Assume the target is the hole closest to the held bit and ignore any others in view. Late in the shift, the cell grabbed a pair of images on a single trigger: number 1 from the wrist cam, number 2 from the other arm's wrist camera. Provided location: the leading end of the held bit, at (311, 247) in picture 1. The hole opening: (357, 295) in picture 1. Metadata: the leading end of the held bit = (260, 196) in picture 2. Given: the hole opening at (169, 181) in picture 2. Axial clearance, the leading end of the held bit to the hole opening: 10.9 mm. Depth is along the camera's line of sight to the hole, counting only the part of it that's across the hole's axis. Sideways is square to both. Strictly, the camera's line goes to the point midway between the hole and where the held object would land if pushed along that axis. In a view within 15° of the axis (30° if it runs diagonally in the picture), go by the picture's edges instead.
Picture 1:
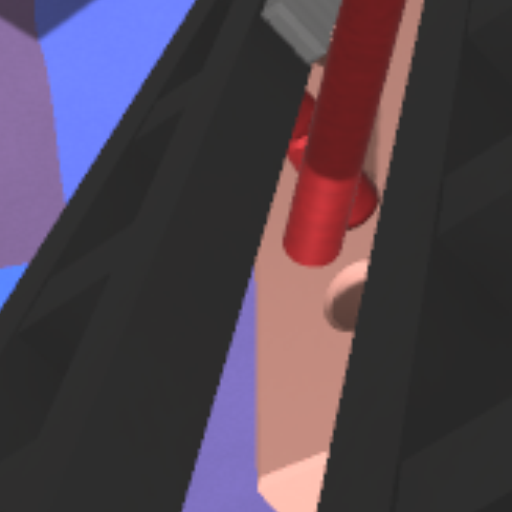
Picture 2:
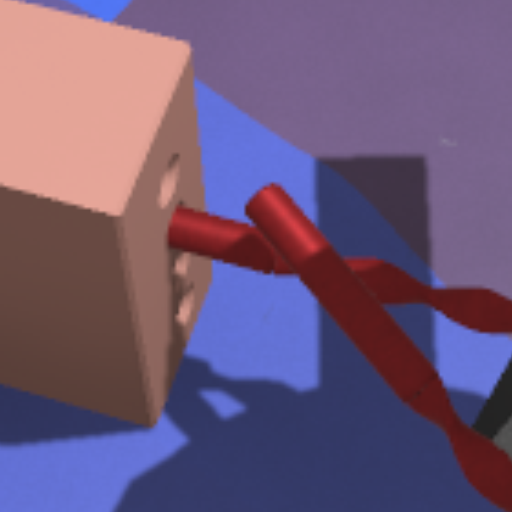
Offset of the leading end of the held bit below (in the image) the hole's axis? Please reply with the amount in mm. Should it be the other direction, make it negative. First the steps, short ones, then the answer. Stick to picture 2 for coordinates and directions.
Leading end at (260, 196), hole at (169, 181)
Gap along the axis ≈ 10.9 mm
Pushed straight in, it lands at (168, 172)
Its miss has a component of 8.5 px up in the image
Scale that way ≈ 8.75 px/mm
Offset = 8.5 / 8.75 = 1.0 mm
Final answer: -1.0

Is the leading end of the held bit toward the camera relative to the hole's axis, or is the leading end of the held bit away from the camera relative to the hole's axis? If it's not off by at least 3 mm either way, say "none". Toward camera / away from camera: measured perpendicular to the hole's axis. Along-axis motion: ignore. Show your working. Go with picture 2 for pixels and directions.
Picture 2: leading end at (260, 196), hole at (169, 181)
Picture 1: leading end at (311, 247), hole at (357, 295)
Let g be the gap along the axis, d the offset away from picture 2's camera, and s the offset downward in picture 2
s ≈ -1.0 mm
In picture 2 it looks 10.3 mm out along the axis: 0.97 g + 0.23 d = 10.3
In picture 1 it looks 5.6 mm out along the axis: 0.62 g + 0.78 d + 0.06 s = 5.6
Solving: g = 11.0 mm, d = -1.5 mm
Final answer: none

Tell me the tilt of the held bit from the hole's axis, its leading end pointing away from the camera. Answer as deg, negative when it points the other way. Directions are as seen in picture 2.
11
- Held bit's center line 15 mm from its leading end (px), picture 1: (346, 109)
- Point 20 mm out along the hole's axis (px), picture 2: (336, 225)
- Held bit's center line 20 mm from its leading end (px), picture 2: (371, 328)
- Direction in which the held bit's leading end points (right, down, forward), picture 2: [-0.62, -0.75, 0.22]
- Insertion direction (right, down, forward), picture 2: [-0.95, -0.27, 0.13]
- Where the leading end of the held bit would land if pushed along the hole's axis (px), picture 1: (357, 313)

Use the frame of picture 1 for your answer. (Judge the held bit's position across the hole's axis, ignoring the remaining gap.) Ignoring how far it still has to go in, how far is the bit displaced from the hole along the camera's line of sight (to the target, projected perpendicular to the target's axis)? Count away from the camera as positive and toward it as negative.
-1.5 mm

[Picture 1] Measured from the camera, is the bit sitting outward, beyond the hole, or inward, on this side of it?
Inward
